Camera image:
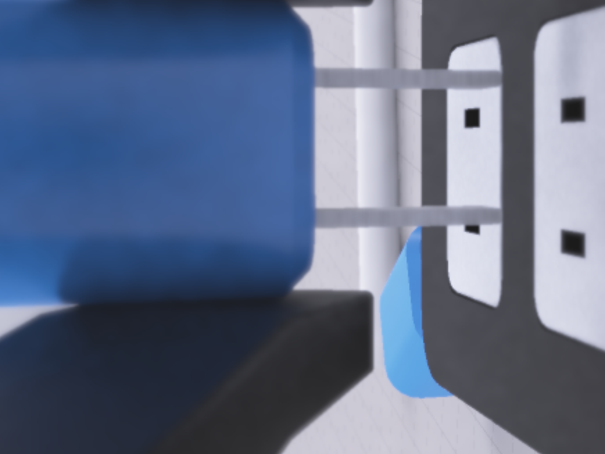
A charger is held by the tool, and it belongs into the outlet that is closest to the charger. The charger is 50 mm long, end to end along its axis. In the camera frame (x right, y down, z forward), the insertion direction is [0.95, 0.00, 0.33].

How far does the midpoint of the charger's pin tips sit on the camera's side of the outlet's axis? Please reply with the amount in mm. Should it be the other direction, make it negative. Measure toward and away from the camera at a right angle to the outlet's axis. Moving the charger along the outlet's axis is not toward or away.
-1.4
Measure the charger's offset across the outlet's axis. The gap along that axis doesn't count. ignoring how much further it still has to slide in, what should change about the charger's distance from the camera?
make it closer
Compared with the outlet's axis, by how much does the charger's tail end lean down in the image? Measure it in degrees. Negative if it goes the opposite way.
+0.2
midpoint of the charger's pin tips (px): [493, 147]
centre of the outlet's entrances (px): [572, 176]
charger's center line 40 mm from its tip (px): [41, 149]
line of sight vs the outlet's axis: 70.8°
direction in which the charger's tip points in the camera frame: [0.95, 0.00, 0.33]
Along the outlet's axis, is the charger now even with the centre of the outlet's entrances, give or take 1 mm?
no
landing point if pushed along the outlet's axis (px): [567, 147]
